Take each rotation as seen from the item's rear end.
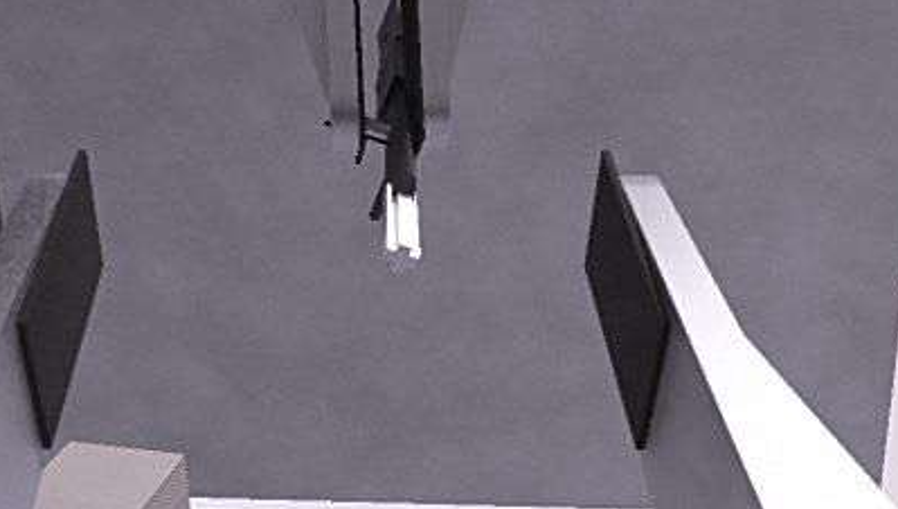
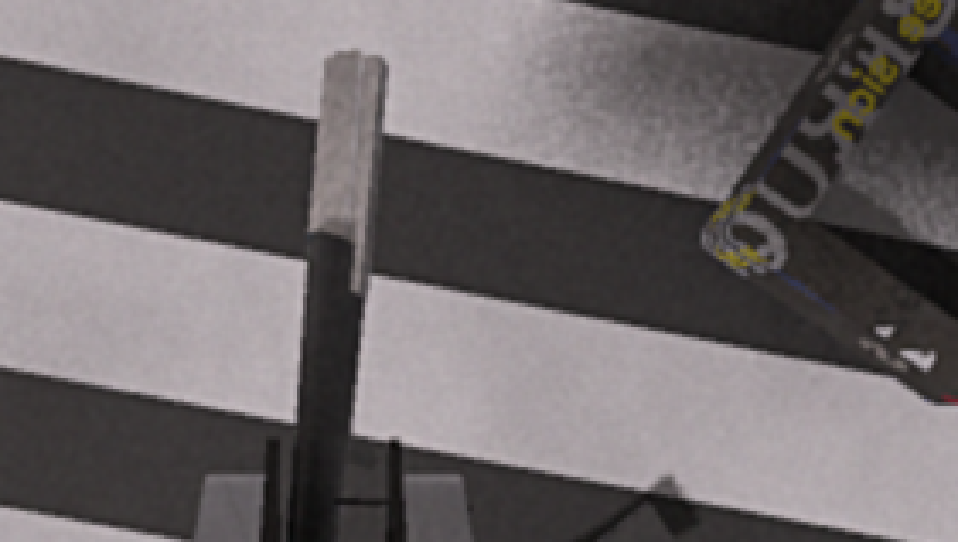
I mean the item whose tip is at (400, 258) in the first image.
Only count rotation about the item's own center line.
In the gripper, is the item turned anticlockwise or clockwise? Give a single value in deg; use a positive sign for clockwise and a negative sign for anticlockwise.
-20
